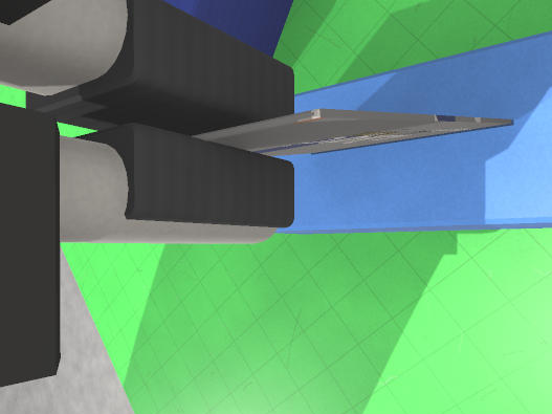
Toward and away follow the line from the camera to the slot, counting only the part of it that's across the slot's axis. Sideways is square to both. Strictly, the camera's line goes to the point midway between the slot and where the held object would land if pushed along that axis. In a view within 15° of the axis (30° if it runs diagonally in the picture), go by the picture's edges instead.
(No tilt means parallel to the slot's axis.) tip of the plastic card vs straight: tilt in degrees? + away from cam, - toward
+5°
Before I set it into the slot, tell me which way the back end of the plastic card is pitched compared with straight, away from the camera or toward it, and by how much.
Toward the camera by 5°
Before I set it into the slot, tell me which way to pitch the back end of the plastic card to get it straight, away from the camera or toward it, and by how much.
Away from the camera by 5°
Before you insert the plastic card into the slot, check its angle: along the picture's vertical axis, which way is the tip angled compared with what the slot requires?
Up
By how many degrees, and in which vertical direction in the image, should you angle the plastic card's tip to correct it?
9° down
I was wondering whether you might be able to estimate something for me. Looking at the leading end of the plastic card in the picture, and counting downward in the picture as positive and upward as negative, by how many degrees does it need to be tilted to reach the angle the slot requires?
+9°
